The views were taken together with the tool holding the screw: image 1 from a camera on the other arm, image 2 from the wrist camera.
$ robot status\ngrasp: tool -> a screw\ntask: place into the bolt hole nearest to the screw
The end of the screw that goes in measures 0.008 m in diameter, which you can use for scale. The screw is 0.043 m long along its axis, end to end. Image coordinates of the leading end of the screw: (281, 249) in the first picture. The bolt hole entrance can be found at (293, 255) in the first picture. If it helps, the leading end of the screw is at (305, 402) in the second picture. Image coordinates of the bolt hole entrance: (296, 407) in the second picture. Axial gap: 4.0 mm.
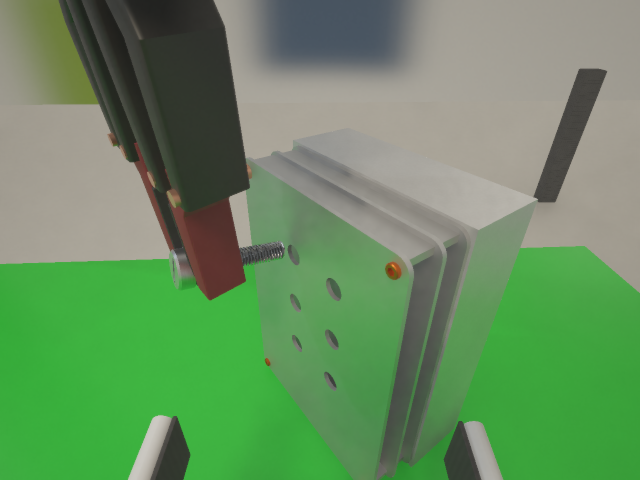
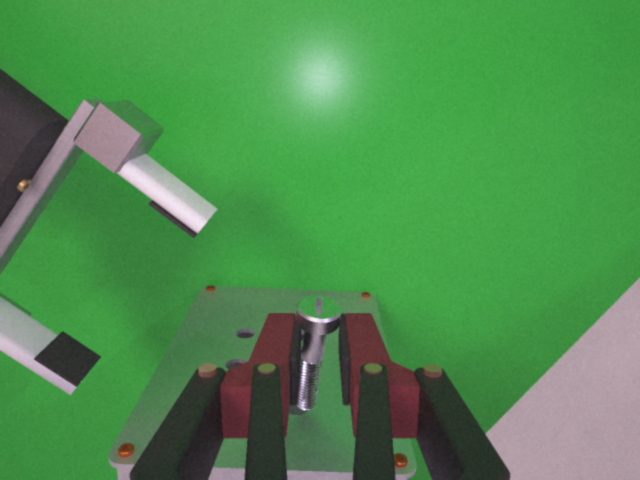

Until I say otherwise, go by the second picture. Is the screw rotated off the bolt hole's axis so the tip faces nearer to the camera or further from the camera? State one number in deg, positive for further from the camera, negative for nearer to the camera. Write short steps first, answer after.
If it were straight, the screw would be seen about 54° from end-on
It's seen about 45° from end-on
Its rear end leans 54 - 45 = 9° nearer to the camera, so its tip points further from the camera
Final answer: 9
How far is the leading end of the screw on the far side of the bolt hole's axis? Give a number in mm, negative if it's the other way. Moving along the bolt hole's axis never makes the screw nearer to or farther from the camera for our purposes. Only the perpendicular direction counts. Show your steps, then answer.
The second picture: tip at (305, 402), bolt hole at (296, 407)
The first picture: tip at (281, 249), bolt hole at (293, 255)
Let g be the gap along the axis, d the offset away from the second picture's camera, and s the offset to the right in the second picture
s ≈ 3.2 mm
In the second picture it looks 1.6 mm out along the axis: 0.8 g + 0.6 d - 0.01 s = 1.6
In the first picture it looks -4.1 mm across the axis (down is positive): 0.78 d - 0.63 s = -4.1
Solving: g = 4.0 mm, d = -2.7 mm
Final answer: -2.7
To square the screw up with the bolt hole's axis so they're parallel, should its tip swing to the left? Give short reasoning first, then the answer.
Tip at (305, 402)
30 mm back along its center line: (314, 338)
If it were straight, that would be at (308, 331)
The difference has a component of 6.3 px to the right
At about 2.87 px/mm, that's 6.3 / 2.87 = 2.2 mm
Its rear end leans asin(2.2 / 30) = 4° that way, so its tip points to the left
Final answer: no
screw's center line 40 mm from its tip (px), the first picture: (183, 268)
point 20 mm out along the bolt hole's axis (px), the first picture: (251, 272)
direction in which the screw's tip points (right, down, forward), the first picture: [0.84, -0.16, 0.52]
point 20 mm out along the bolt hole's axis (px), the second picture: (298, 361)
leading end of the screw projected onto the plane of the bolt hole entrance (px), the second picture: (304, 411)
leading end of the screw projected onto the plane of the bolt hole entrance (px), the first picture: (289, 246)
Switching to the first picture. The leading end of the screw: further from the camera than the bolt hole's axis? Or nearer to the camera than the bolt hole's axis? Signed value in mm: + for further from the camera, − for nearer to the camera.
0.9
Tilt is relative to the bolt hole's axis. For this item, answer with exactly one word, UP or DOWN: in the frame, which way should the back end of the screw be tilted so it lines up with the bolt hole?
DOWN
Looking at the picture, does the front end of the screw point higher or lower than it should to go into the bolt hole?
lower
